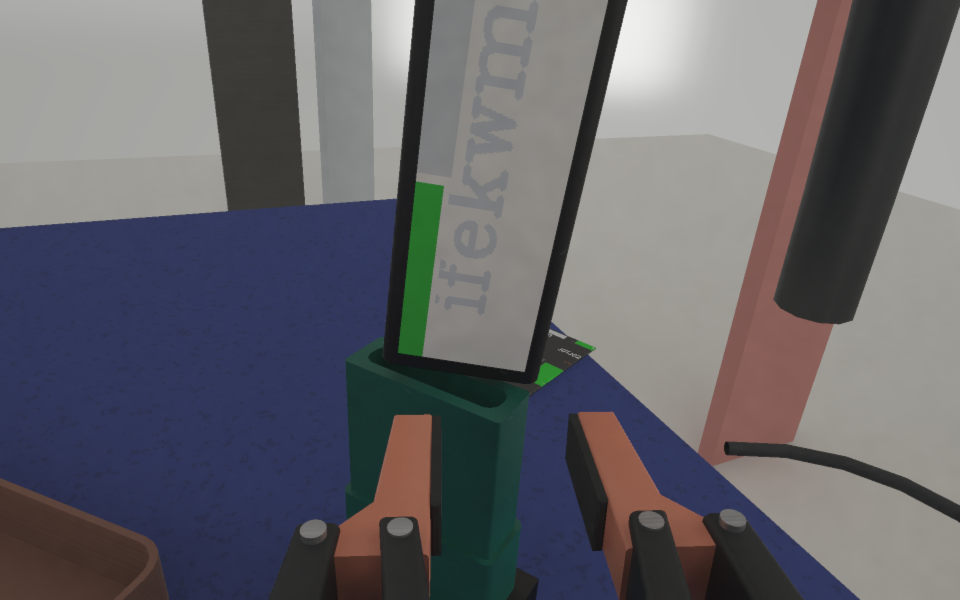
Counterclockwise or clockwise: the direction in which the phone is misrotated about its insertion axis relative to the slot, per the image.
counterclockwise
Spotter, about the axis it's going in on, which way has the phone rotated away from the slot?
Counterclockwise
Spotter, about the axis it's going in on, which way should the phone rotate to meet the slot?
Clockwise
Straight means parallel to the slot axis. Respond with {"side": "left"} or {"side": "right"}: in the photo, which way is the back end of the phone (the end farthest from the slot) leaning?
{"side": "right"}
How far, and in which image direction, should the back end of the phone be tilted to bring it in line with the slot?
5° to the left
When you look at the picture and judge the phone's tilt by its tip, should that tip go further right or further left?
The tip should go further right.
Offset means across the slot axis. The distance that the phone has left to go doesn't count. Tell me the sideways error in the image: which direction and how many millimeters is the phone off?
Right, 7.4 mm
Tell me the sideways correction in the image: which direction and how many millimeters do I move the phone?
Left, 7.4 mm
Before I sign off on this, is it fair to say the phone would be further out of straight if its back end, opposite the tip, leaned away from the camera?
No
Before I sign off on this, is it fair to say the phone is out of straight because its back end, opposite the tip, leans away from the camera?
No
